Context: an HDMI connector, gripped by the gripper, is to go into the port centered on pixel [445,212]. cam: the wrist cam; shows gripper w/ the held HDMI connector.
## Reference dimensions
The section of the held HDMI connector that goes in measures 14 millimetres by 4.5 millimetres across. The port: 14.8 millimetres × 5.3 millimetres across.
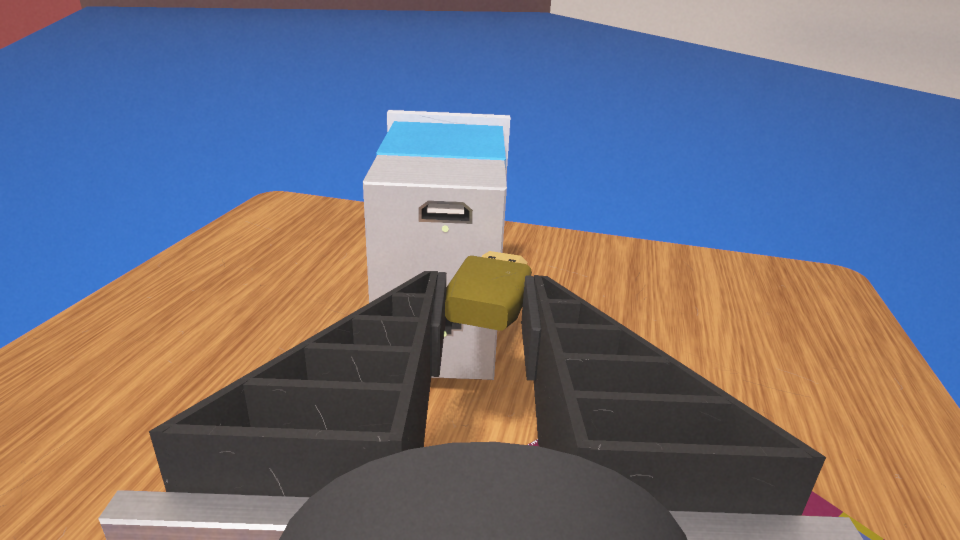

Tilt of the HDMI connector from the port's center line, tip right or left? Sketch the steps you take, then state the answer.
Tip at [504, 259]
30 mm back along its center line: [478, 308]
If it were straight, that would be at [508, 312]
The difference has a component of 29.2 px left
At about 3.86 px/mm, that's 29.2 / 3.86 = 7.6 mm
Its rear end leans asin(7.6 / 30) = 15° that way, so its tip points right
=> Right
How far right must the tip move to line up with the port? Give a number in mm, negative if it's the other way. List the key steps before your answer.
Tip at [504, 259], port at [445, 212]
Gap along the axis ≈ 8.2 mm
Pushed straight in, it lands at [504, 247]
Its miss has a component of 60.0 px right
Scale that way ≈ 3.22 px/mm
Offset = 60.0 / 3.22 = 18.6 mm
=> -18.6
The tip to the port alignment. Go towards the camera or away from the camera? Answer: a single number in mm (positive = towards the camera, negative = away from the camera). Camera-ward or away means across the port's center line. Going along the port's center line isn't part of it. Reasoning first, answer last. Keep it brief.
Tip at [504, 259], port at [445, 212]
Gap along the axis ≈ 8.2 mm
Pushed straight in, it lands at [504, 247]
Its miss has a component of 33.4 px away from the camera
Scale that way ≈ 2.95 px/mm
Offset = 33.4 / 2.95 = 11.3 mm
=> +11.3
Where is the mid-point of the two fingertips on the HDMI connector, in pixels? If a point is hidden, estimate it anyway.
[484, 297]
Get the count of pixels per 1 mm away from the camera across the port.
3.0
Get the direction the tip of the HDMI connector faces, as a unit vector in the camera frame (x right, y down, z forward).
[0.26, -0.43, 0.86]
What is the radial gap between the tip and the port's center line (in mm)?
21.8
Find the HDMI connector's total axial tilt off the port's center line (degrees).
15
